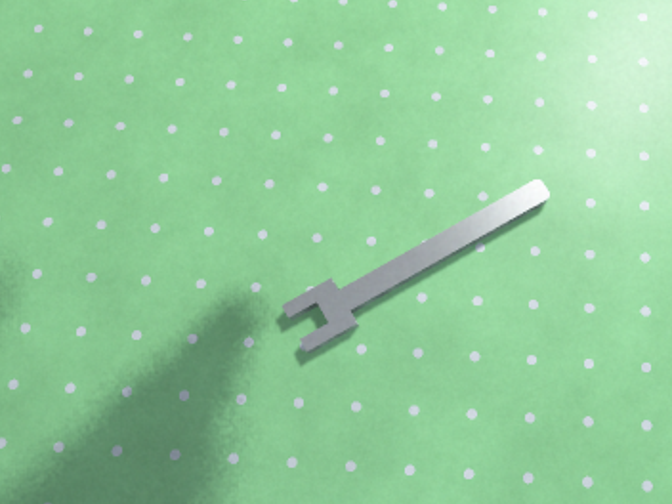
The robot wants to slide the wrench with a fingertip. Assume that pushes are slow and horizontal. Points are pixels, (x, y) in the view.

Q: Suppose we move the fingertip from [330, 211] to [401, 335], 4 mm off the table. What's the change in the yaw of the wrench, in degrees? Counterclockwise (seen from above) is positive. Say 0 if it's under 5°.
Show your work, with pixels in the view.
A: In the view, it goes mostly down.
The center of mass is at [411, 264].
The push's line passes left of the center of mass.
Pushing down, left of the center of mass, turns it counterclockwise.
Answer: 31
